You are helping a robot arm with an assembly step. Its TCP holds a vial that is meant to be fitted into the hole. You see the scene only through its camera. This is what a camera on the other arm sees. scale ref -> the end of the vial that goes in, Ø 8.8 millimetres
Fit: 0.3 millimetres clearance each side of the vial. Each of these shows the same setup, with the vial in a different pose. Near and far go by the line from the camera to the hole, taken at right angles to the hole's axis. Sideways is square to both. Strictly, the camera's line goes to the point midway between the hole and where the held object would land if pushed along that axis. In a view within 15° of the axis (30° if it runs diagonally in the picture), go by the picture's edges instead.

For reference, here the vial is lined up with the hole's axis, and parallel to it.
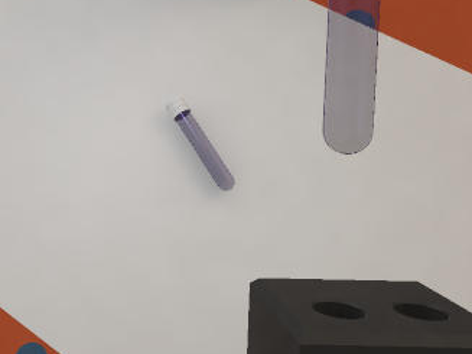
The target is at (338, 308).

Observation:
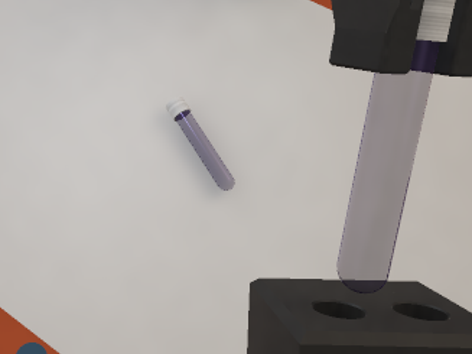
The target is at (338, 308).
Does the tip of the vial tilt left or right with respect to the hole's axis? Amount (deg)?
7° left
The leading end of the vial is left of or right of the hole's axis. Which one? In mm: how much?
3.2 mm right
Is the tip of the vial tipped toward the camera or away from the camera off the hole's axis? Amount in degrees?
6° away
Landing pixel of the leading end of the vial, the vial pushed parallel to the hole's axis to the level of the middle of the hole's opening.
(356, 316)

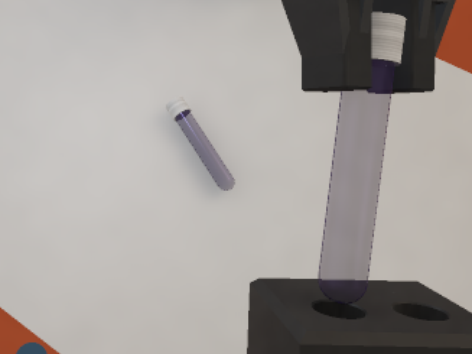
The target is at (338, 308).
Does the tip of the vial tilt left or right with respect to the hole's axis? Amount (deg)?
4° left
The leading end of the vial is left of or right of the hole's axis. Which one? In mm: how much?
0.1 mm right
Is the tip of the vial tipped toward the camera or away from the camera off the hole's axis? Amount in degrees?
5° toward
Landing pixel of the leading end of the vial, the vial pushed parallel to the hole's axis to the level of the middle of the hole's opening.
(339, 308)

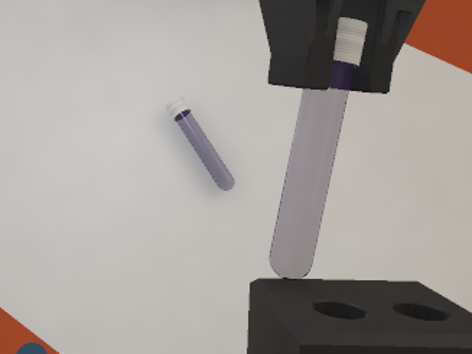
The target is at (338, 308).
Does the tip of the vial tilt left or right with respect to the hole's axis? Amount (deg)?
8° left
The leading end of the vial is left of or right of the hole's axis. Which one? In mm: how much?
10.0 mm left
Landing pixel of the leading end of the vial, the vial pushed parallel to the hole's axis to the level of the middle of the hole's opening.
(286, 287)

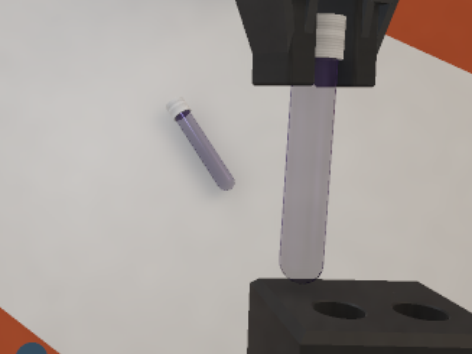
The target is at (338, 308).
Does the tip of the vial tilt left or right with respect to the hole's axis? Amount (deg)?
1° left
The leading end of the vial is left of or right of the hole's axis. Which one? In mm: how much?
7.5 mm left
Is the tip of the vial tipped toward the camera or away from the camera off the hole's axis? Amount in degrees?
2° toward
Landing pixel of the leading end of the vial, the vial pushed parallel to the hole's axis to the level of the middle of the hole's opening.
(299, 291)

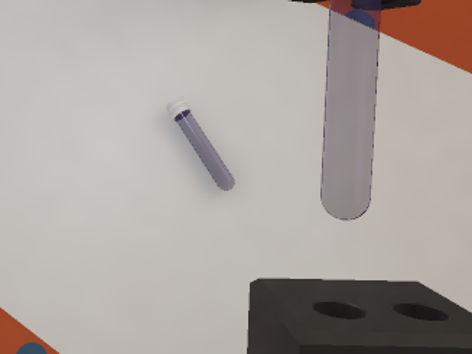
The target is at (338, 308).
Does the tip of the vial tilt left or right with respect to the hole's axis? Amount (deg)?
0°
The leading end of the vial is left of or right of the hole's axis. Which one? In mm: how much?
0.2 mm right
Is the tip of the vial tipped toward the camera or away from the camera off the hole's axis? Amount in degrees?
0°
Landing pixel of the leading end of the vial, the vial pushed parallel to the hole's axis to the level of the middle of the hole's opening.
(339, 308)

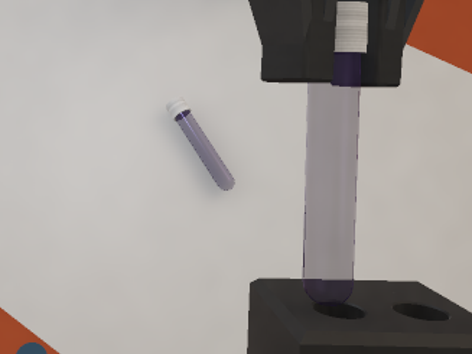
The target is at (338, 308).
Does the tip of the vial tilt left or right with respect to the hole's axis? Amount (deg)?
1° right
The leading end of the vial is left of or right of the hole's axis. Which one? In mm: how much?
2.1 mm left
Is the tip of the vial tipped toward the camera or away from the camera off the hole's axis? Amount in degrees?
1° away
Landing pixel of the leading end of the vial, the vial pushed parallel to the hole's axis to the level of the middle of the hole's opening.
(326, 315)

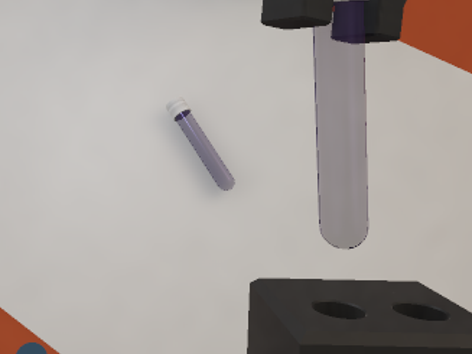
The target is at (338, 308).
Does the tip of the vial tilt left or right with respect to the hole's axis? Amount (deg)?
4° right
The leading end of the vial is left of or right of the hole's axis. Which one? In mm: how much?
0.4 mm right
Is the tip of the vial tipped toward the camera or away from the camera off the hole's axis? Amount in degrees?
4° away
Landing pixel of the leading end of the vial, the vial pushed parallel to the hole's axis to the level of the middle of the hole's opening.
(341, 306)
